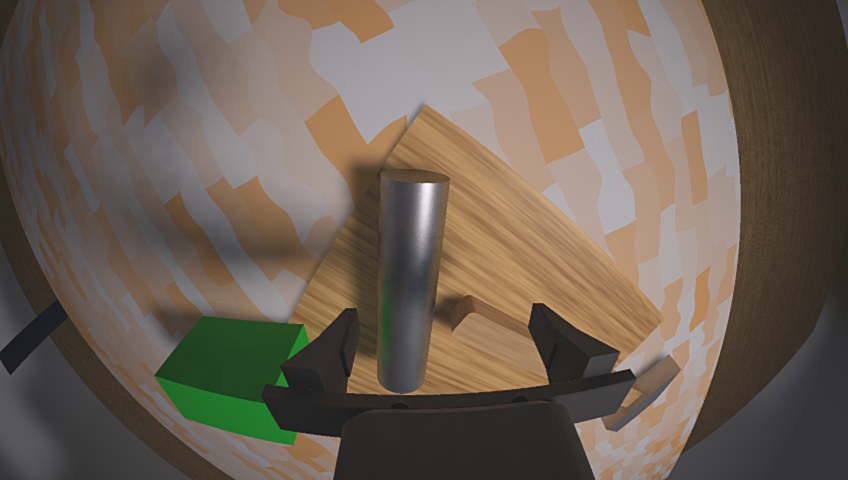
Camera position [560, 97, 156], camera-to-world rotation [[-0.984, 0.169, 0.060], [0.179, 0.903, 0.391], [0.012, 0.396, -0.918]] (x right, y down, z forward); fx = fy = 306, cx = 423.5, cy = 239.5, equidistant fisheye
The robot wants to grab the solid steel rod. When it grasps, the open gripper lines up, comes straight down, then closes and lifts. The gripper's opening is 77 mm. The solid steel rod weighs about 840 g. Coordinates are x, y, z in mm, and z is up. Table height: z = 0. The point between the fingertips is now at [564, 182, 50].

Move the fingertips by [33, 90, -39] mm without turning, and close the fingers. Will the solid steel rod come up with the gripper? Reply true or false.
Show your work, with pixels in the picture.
Open fingertips: [361, 386] and [466, 386]
Their height above the table: 12 mm
Way in: clear.
Between the pads: nothing. They close 11 mm to the side of it.
Answer: false
